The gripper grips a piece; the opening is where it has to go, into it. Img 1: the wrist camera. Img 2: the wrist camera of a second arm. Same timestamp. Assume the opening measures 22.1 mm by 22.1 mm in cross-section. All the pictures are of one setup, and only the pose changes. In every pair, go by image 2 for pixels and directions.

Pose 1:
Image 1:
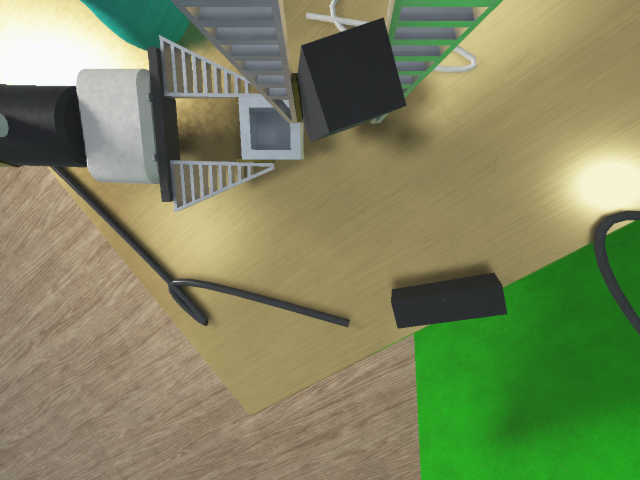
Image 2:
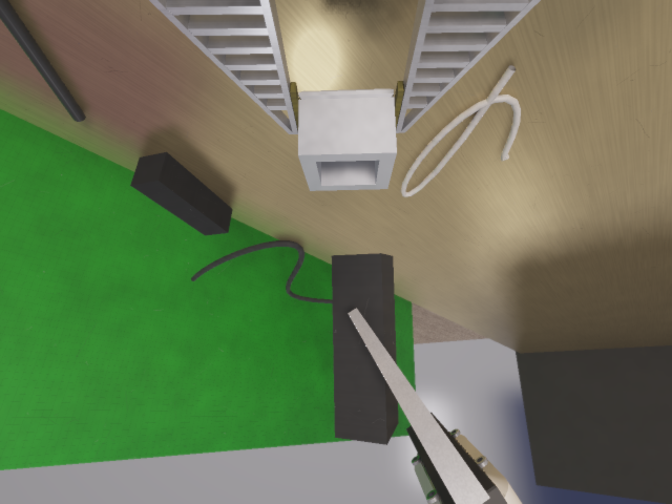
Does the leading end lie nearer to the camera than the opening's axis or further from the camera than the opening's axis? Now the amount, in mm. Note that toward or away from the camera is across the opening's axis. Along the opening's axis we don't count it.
Further, 30.3 mm

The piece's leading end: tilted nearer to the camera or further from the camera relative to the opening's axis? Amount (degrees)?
Nearer, 7°

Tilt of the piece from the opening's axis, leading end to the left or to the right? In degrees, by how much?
0°

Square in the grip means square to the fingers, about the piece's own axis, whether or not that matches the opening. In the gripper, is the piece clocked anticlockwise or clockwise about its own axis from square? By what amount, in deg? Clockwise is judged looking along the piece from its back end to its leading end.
Anticlockwise, 19°

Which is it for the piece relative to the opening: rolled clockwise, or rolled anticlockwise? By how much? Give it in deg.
Anticlockwise, 19°
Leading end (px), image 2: [363, 255]
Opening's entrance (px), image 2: [348, 174]
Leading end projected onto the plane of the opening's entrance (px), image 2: [362, 200]
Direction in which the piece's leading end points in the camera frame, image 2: [-0.02, -1.00, 0.09]

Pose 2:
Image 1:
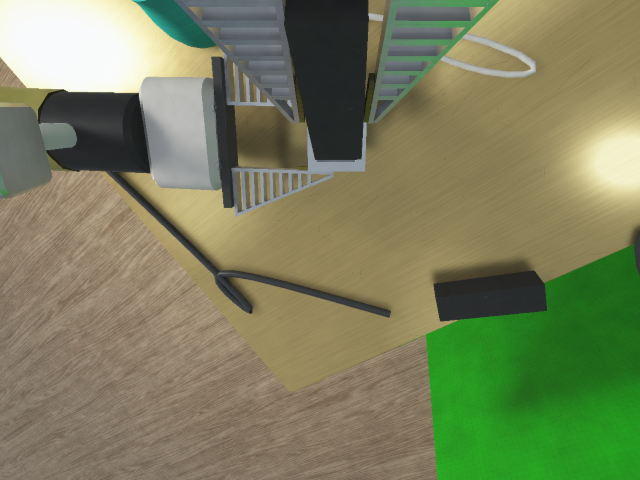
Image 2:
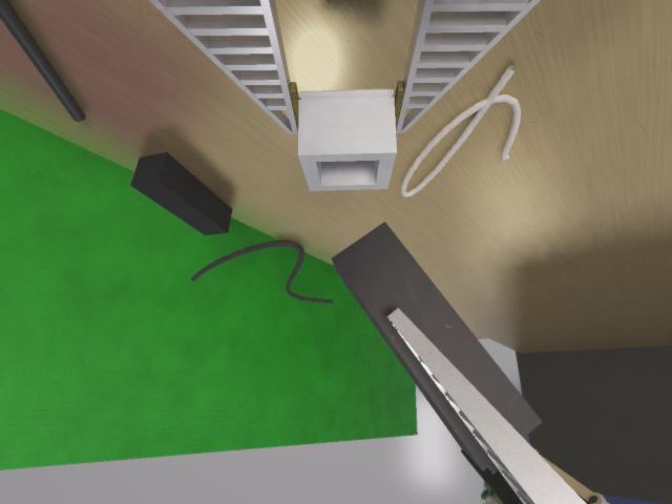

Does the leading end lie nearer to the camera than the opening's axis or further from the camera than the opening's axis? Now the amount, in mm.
Further, 0.3 mm

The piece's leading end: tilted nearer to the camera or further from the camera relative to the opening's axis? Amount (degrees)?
Further, 4°

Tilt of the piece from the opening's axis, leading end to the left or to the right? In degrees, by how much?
Left, 34°

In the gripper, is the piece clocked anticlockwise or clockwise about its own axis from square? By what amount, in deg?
Clockwise, 1°

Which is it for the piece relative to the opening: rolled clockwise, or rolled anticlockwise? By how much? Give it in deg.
0°
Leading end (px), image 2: [358, 248]
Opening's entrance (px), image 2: [348, 174]
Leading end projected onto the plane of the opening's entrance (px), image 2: [356, 174]
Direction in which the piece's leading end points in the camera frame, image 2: [-0.57, -0.78, 0.25]

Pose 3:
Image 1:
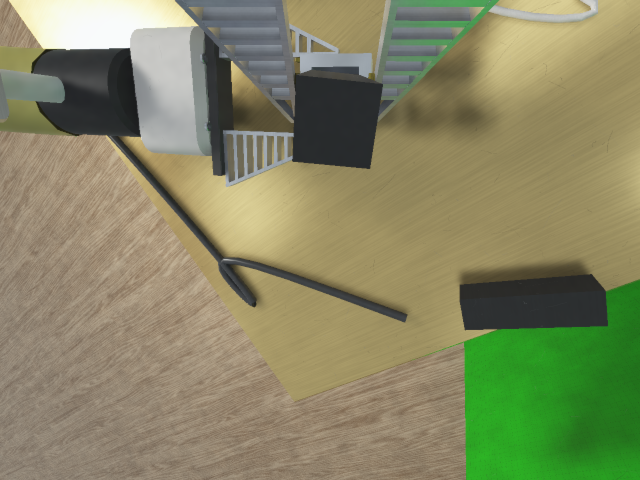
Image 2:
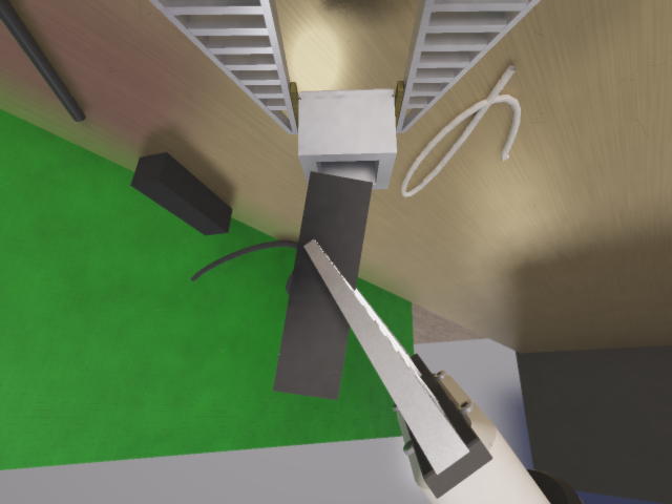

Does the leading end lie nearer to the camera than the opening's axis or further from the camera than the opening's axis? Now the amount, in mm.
Nearer, 0.1 mm

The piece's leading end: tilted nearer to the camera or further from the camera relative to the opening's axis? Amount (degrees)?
Nearer, 8°

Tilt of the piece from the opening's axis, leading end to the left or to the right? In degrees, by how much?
Right, 10°

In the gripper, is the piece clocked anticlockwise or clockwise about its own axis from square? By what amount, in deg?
Clockwise, 5°

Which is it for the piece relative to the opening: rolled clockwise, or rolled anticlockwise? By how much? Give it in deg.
Clockwise, 5°
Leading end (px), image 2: [340, 184]
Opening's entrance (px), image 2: [348, 174]
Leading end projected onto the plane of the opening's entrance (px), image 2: [340, 174]
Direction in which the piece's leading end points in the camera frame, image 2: [0.16, -0.99, 0.06]

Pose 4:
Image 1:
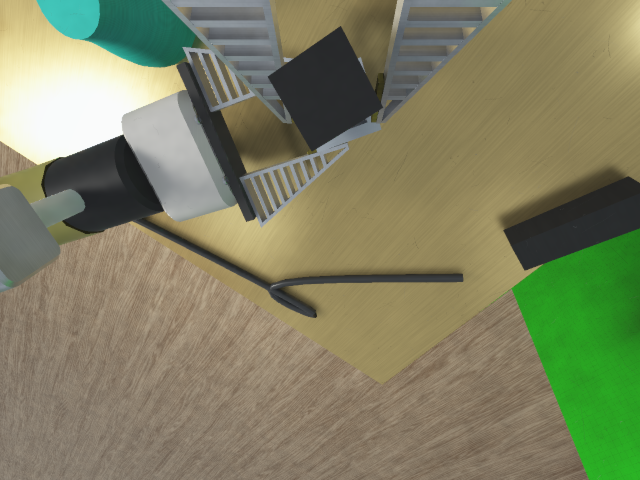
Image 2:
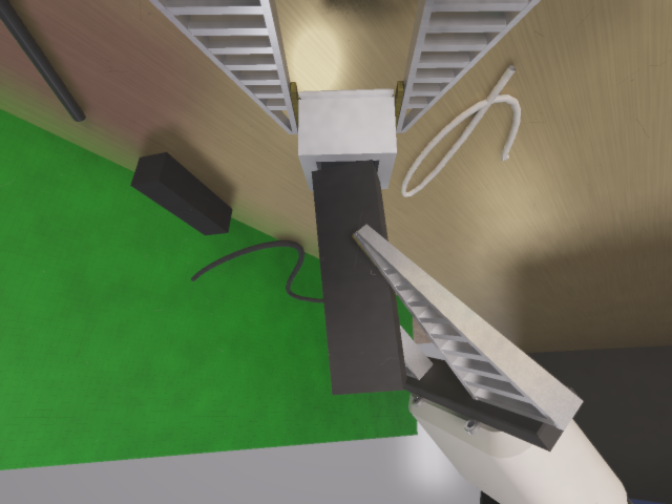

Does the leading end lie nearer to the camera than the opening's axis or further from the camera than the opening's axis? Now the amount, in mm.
0.0 mm

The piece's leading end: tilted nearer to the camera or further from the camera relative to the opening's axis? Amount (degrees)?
0°

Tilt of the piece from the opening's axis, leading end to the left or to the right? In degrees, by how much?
Left, 5°

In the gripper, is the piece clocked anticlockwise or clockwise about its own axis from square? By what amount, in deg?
Anticlockwise, 31°

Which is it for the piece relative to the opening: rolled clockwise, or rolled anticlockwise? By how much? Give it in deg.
Anticlockwise, 11°
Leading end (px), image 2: [348, 177]
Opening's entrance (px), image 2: [348, 174]
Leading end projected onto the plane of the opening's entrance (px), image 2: [347, 174]
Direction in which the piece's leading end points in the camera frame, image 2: [-0.11, -0.97, 0.21]

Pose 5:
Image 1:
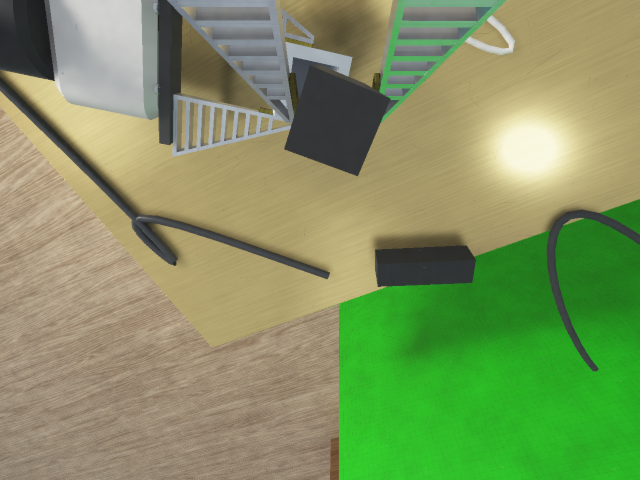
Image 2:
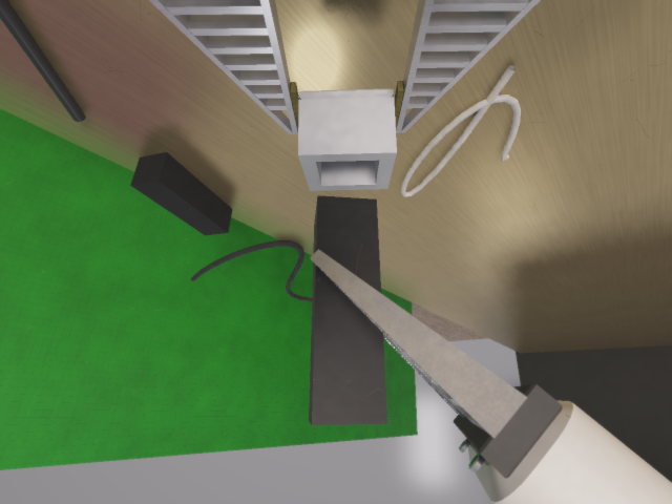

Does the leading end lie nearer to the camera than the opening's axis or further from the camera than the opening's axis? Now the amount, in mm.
Further, 8.5 mm

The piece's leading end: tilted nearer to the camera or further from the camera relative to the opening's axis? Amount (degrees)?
Further, 11°

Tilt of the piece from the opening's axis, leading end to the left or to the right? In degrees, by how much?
0°

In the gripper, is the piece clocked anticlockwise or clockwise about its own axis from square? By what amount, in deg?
Clockwise, 20°

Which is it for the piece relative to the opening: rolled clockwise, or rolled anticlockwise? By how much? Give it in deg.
Clockwise, 9°
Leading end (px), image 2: [343, 211]
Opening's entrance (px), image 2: [348, 174]
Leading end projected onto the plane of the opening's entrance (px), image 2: [343, 182]
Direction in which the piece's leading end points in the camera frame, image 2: [-0.01, -0.92, 0.39]
